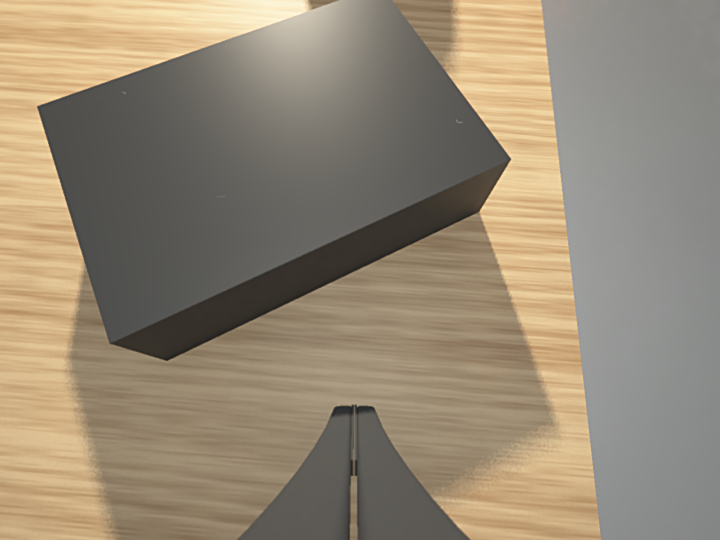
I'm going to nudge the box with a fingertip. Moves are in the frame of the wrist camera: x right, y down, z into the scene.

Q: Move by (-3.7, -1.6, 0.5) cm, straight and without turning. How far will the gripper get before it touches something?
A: All the way

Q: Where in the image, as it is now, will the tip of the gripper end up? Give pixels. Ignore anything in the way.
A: (245, 357)

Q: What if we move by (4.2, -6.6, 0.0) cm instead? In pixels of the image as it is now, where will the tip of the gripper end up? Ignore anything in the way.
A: (483, 207)
